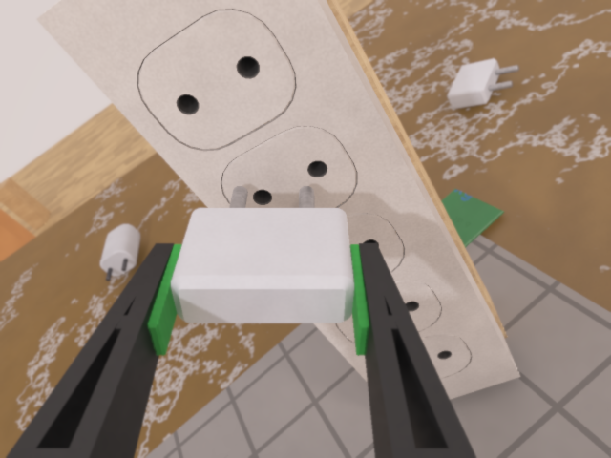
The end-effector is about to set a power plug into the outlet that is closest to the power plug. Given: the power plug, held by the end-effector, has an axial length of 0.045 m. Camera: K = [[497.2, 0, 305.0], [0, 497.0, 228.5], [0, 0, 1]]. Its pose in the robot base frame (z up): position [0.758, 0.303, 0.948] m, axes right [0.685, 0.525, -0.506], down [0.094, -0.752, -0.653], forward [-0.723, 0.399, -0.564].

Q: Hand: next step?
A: Swing the power plug's rear end 2 degrees right and 2 degrees away from the camera, pivoting on its tip. Turn it 30 degrees counterclockwise, as seen from its rear end. Shift the power plug 0.46 cm right. Then slide it straight in.
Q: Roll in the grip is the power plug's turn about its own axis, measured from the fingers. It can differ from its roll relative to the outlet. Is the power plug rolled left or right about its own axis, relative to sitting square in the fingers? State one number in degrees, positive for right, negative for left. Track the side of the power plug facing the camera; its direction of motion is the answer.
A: 0
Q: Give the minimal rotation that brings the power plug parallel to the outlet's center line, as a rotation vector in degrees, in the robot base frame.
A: [2, 2, 1]
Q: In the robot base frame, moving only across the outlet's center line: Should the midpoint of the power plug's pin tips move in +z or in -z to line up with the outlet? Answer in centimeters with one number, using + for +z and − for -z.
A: -0.24
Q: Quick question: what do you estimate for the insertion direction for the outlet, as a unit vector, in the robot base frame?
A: [-0.64, 0.77, 0.00]
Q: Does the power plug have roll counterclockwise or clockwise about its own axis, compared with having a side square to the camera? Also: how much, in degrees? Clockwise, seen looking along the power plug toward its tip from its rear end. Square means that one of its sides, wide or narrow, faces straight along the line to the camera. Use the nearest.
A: counterclockwise, 7 degrees
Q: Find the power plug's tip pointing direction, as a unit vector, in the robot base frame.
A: [-0.63, 0.77, -0.05]
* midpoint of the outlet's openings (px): [289, 183]
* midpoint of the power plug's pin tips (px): [273, 191]
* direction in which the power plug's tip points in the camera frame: [0.00, -0.61, 0.79]
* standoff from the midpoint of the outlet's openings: 0.38 cm
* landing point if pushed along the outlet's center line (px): [273, 183]
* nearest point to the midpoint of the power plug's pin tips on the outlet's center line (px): [289, 191]
